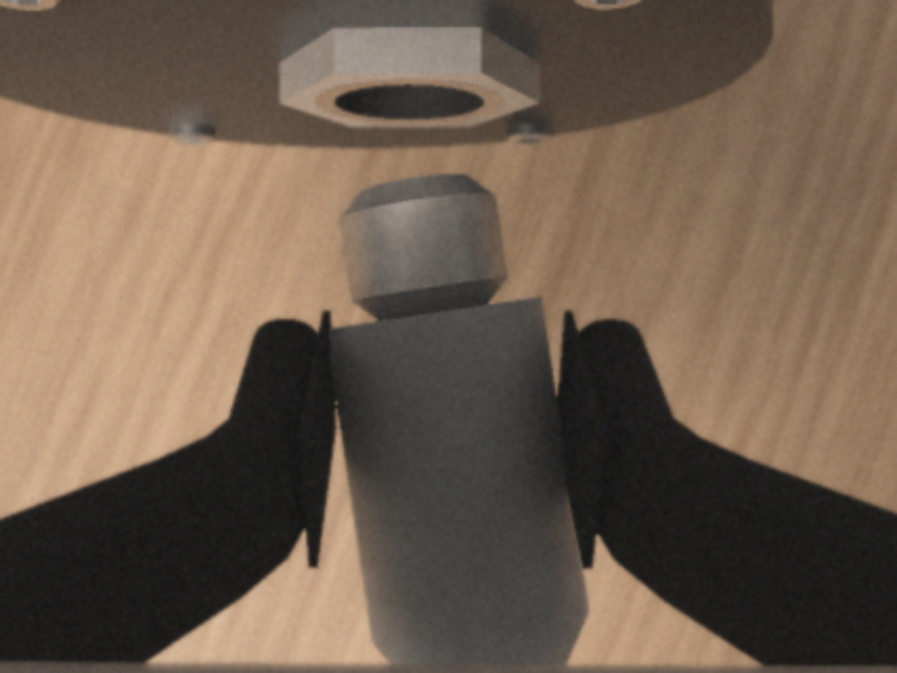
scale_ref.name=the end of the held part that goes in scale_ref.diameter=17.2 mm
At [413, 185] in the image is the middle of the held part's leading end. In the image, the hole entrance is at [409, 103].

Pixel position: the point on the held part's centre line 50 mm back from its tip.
[482, 643]

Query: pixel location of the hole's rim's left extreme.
[334, 103]

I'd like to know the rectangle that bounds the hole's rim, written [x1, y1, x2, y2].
[333, 84, 484, 119]

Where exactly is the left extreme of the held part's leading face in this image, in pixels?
[359, 193]

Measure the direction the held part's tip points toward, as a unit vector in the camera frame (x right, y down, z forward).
[-0.15, -0.99, 0.02]

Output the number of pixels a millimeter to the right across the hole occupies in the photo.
8.5

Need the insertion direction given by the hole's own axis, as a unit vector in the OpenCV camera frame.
[0.00, -1.00, 0.03]

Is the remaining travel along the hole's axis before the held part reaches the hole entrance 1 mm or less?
no

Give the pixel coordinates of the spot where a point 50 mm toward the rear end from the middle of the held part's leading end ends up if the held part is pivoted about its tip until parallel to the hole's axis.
[413, 651]

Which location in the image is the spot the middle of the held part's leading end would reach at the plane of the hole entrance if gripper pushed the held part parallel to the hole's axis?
[414, 83]

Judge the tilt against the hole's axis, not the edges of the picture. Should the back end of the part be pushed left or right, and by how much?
Left, 8.6°

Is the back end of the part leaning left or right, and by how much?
Right, 8.6°

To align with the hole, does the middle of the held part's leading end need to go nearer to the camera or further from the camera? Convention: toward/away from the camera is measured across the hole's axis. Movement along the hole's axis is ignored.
further

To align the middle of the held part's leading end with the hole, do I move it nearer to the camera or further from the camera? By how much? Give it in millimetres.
further, 9.0 mm
